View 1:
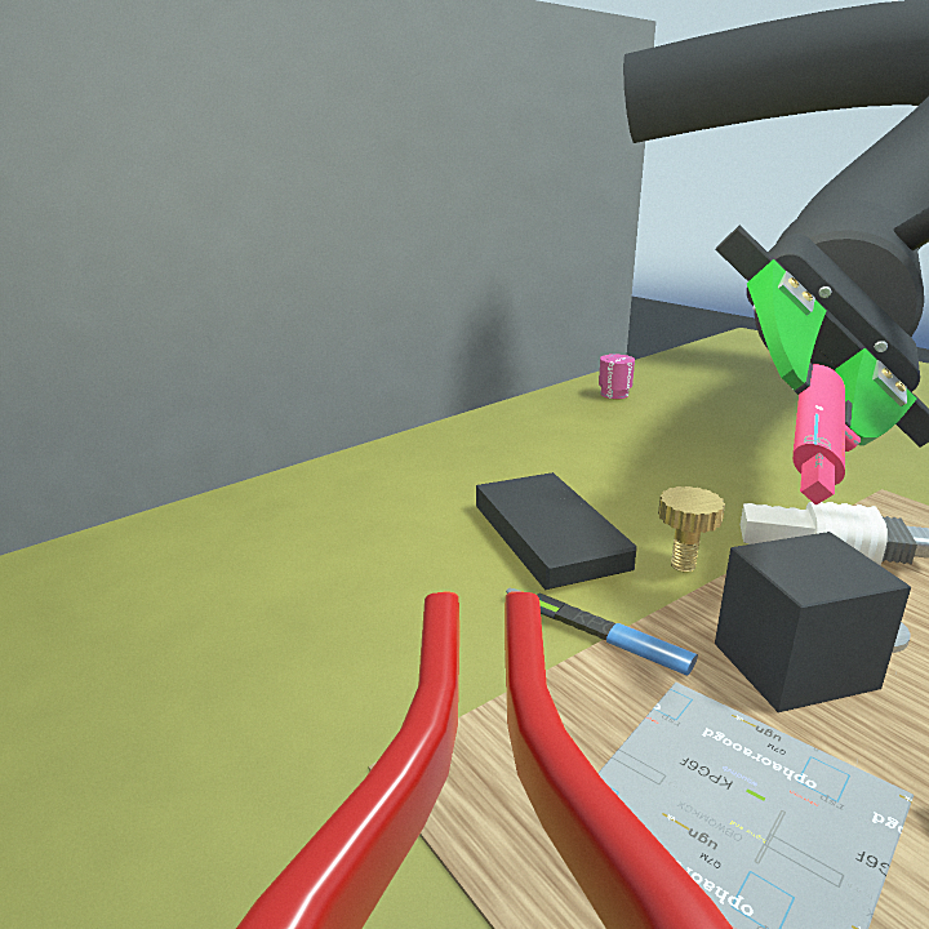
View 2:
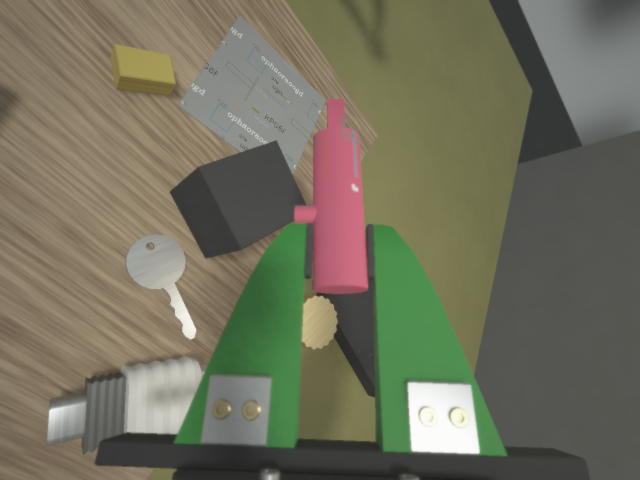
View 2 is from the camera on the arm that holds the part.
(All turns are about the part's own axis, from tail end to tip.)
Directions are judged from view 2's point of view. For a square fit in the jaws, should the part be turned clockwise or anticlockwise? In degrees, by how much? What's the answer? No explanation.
Anticlockwise, 1.3 degrees
